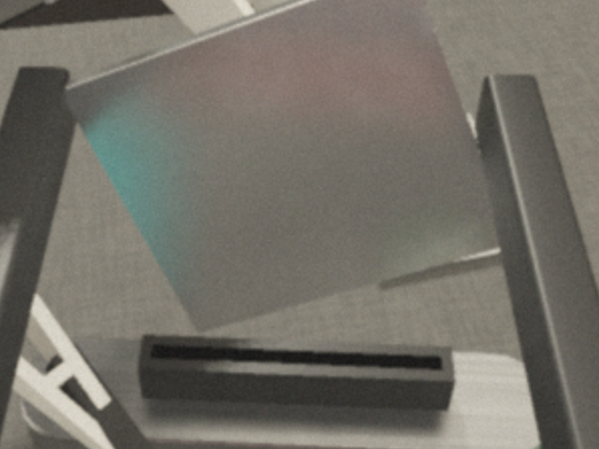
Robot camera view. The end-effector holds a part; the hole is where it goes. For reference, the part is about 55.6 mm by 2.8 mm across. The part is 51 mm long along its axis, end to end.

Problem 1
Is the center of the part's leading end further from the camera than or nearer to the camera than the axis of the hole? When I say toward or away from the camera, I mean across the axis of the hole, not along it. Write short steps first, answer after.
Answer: Leading end at [349, 286], hole at [296, 357]
Gap along the axis ≈ 29.3 mm
Pushed straight in, it lands at [339, 382]
Its miss has a component of 21.1 px nearer to the camera
Scale that way ≈ 4.57 px/mm
Offset = 21.1 / 4.57 = 4.6 mm
So: Nearer
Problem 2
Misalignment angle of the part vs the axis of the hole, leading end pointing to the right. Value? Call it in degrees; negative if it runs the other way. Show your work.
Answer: Leading end at [349, 286]
50 mm back along its center line: [229, 30]
If it were straight, that would be at [373, 52]
The difference has a component of 148.3 px to the left
At about 7.17 px/mm, that's 148.3 / 7.17 = 20.7 mm
Its tail end leans asin(20.7 / 50) = 24° that way, so its leading end points to the right
So: 24
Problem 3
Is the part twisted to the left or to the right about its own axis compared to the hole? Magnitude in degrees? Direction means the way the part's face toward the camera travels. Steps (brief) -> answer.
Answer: Across its leading end, its midline runs from [199, 328] to [511, 239]
Matched to the hole, that would run from [199, 325] to [512, 242]
So it's rolled about 1° to the right
So: 1 degree right
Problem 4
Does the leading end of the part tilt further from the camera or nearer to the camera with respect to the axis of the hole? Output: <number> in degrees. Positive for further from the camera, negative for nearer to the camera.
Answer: -13
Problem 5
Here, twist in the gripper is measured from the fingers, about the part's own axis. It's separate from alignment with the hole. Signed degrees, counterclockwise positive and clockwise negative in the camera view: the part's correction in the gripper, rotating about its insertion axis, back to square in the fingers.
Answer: 3°
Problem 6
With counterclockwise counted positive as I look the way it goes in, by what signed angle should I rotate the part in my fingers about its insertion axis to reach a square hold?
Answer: 3°
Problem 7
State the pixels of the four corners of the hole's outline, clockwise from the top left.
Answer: [152, 344], [441, 356], [443, 370], [150, 358]
